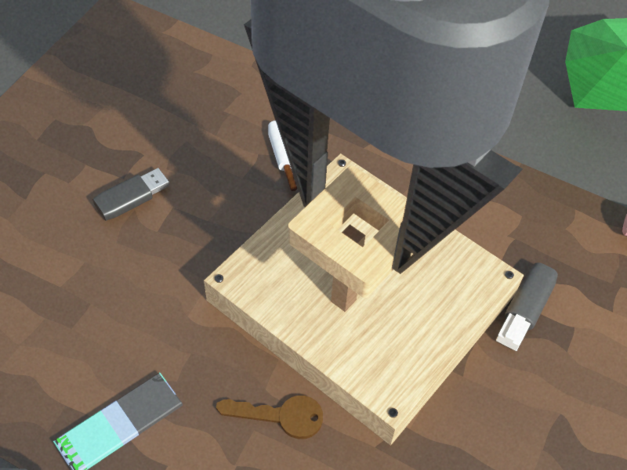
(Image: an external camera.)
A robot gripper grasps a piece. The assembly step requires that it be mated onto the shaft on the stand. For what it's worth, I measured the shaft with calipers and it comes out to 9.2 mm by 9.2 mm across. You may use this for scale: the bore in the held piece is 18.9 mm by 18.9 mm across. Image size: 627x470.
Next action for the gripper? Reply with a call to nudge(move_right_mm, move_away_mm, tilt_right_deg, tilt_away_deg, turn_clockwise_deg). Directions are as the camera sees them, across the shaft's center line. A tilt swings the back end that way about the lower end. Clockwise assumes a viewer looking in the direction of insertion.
nudge(-2.7, 1.6, 0, 0, 0)
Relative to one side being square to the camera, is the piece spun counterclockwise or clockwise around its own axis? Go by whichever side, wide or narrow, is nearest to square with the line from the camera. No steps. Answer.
clockwise
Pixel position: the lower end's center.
(357, 238)
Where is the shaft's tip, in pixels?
(351, 235)
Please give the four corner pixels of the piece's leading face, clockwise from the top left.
(286, 242), (349, 181), (427, 233), (365, 300)
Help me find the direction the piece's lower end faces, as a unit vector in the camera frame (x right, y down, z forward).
[-0.02, 0.55, 0.83]
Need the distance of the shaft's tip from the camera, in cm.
39.6 cm
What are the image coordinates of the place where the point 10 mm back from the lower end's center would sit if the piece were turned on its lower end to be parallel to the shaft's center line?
(358, 225)
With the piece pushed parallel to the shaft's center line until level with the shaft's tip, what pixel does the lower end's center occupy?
(356, 239)
